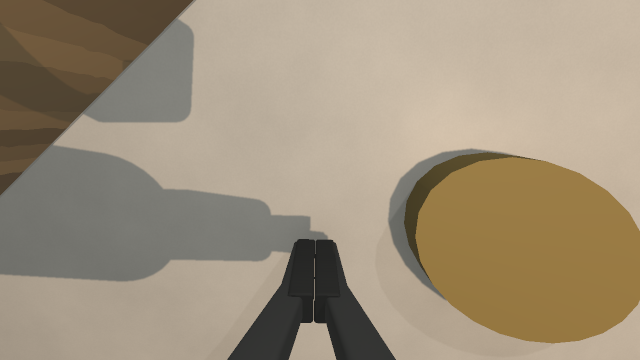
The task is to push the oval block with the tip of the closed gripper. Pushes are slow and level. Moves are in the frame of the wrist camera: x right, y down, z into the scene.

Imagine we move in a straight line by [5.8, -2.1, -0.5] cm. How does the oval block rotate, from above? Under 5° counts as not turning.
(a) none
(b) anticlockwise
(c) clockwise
c
